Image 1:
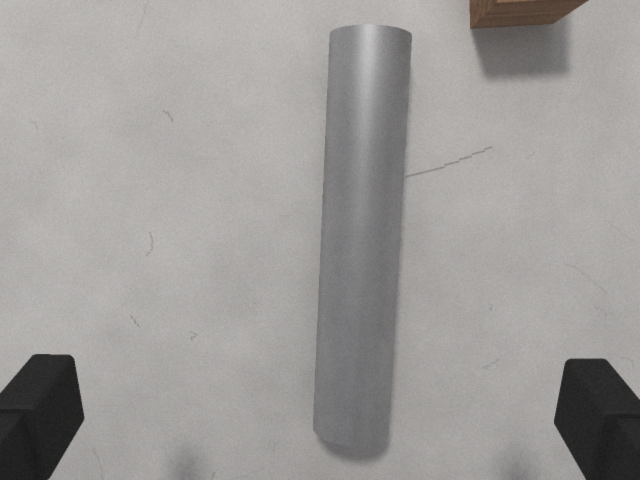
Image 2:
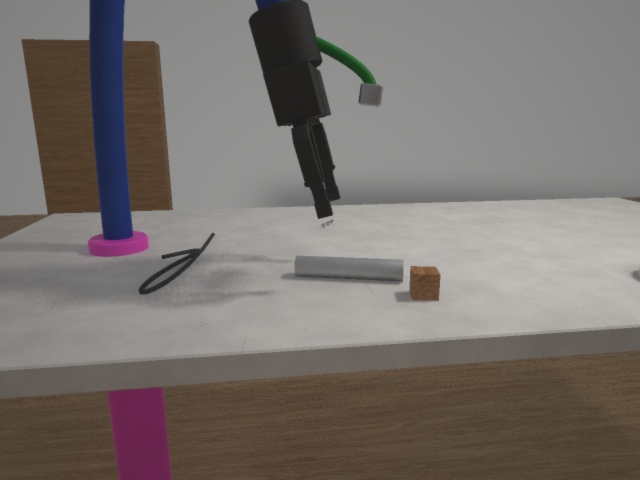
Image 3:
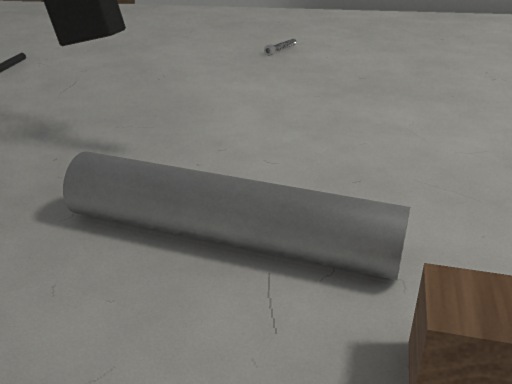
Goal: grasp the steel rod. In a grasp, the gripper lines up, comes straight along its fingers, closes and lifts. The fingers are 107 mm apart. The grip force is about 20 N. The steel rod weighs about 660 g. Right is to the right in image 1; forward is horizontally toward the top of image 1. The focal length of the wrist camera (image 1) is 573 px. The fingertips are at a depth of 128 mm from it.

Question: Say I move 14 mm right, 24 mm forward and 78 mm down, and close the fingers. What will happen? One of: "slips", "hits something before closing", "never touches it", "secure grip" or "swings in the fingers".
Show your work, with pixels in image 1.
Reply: Open fingertips: [208, 241] and [510, 244]
Their height above the table: 13 mm
Way in: clear.
The fingers overlap it by 17 mm from their tips.
Width at the pads: 27 mm
Once gripped, the pads press on it head-on.
Weight: about 660 g
Center of mass: [360, 239]
The pads can hold that.
Answer: secure grip

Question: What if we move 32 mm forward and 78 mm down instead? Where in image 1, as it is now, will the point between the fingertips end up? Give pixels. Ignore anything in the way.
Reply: [319, 219]

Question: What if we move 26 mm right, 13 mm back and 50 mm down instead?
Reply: [403, 372]

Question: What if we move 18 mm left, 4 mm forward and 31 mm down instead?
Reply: [254, 336]
